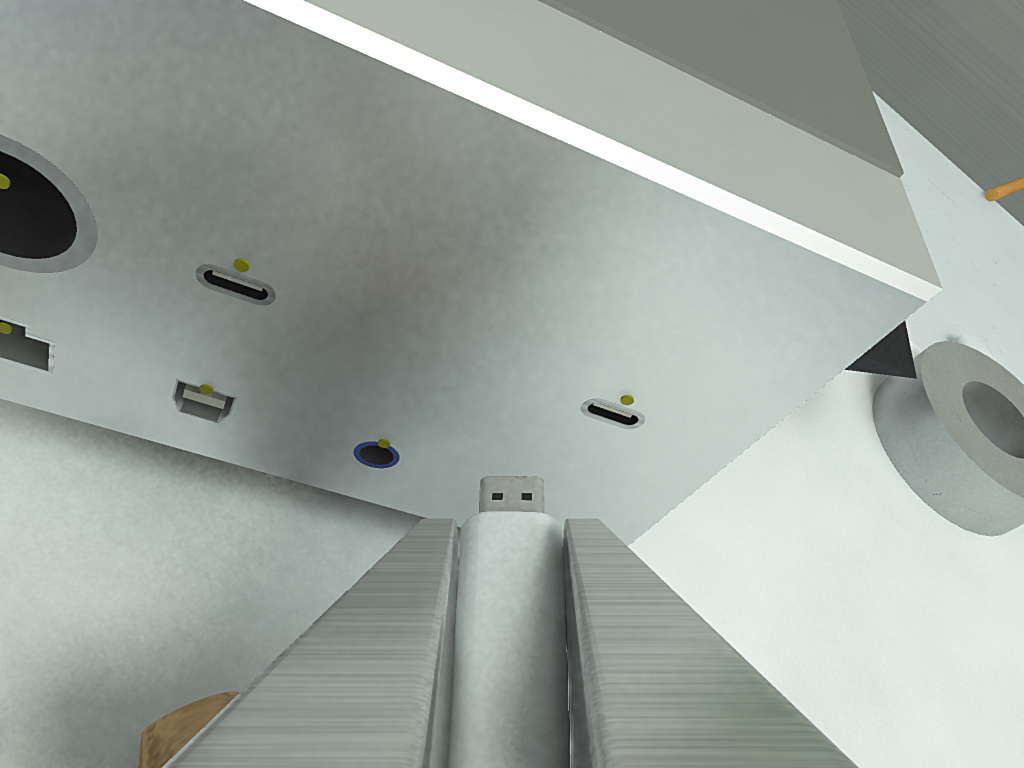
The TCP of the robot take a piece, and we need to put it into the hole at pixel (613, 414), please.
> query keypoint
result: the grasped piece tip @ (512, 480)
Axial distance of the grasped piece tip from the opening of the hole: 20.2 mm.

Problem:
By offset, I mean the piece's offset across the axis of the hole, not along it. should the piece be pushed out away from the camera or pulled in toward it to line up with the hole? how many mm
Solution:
pushed out away from the camera, 11.6 mm

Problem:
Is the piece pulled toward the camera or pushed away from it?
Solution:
pulled

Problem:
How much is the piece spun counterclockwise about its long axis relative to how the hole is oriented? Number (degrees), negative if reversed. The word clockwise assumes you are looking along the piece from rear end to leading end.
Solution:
25

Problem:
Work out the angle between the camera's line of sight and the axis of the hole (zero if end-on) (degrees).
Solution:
52°

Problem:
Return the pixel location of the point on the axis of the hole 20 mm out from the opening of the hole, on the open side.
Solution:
(615, 527)

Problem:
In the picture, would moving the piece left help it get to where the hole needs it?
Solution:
No

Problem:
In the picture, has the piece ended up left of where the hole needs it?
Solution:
Yes

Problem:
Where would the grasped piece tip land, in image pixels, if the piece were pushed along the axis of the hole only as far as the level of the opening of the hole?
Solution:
(520, 362)

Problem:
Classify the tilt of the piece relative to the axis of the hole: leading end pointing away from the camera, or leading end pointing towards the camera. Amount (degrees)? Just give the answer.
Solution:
away, 2°

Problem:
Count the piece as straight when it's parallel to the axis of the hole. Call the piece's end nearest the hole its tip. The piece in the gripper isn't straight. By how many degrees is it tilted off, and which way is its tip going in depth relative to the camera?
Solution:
2°, tip away from the camera

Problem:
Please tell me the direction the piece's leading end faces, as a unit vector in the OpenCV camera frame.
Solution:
[0.01, -0.75, 0.66]

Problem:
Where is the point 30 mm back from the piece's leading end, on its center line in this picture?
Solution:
(509, 713)

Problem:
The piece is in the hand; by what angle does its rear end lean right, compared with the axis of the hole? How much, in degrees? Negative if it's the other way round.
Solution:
3

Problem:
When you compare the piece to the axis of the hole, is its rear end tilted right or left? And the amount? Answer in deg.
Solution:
right, 3°
